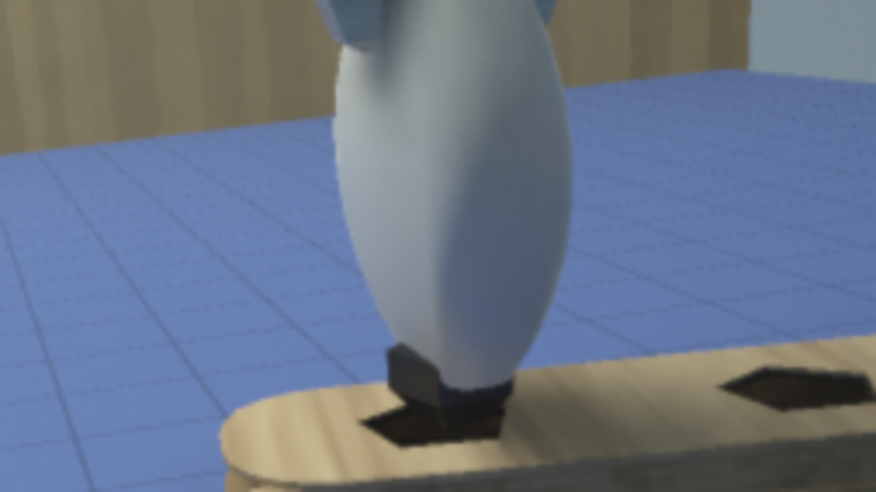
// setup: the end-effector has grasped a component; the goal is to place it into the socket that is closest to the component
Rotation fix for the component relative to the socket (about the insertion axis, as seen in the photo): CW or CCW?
CW
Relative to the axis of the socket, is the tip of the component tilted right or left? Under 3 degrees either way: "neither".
neither
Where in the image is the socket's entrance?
[436, 422]
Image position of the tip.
[456, 416]
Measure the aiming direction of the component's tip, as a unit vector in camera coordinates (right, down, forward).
[0.11, 0.93, 0.34]
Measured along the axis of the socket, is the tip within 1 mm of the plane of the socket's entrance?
yes
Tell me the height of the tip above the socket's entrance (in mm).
0.8
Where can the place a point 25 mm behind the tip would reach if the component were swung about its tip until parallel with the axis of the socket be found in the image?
[451, 264]
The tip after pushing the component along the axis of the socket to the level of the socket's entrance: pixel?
[456, 420]
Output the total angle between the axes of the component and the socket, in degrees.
2
